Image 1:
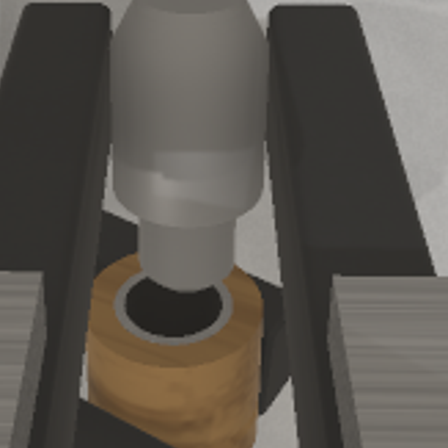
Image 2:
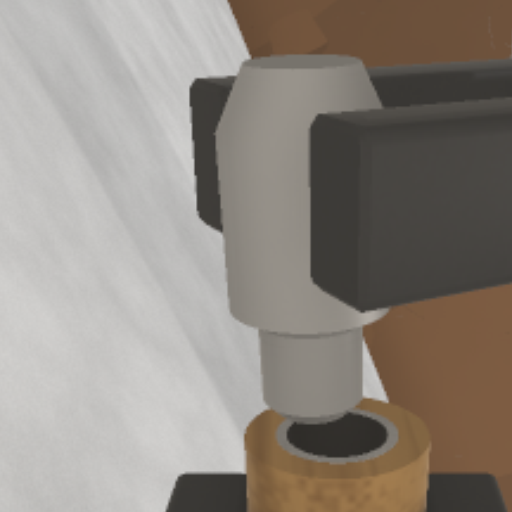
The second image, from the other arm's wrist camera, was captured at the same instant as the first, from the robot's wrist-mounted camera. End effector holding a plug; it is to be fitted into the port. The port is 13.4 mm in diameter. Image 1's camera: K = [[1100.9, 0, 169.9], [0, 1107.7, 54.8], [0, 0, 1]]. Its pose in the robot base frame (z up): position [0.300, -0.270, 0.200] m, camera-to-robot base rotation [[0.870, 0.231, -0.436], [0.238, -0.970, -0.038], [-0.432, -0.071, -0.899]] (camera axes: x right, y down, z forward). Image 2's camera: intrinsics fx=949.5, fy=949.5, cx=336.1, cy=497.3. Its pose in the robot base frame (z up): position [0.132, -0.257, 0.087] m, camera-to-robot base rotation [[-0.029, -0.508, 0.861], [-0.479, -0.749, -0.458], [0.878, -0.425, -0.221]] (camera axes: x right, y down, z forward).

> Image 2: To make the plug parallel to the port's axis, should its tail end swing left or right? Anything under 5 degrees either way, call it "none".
none
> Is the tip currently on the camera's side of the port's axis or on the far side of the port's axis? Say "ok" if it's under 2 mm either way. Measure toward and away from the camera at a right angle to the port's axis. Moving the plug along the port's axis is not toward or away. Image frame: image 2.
ok
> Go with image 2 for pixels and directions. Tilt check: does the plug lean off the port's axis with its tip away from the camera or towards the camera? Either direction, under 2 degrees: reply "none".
none
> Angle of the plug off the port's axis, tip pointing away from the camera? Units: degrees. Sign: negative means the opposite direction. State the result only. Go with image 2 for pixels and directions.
1
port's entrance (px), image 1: x=173, y=303
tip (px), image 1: x=186, y=270
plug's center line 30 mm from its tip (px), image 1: x=189, y=74
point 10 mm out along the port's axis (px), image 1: x=173, y=243
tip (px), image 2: x=313, y=408
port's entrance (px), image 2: x=337, y=433
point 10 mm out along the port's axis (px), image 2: x=337, y=362
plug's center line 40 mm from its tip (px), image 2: x=301, y=71
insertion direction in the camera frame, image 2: [-0.01, 0.86, 0.51]
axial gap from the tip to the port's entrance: 4 mm
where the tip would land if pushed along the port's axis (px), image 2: x=313, y=432
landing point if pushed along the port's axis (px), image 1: x=186, y=291
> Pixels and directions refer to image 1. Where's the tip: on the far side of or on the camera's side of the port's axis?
far side
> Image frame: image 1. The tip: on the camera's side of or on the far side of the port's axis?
far side
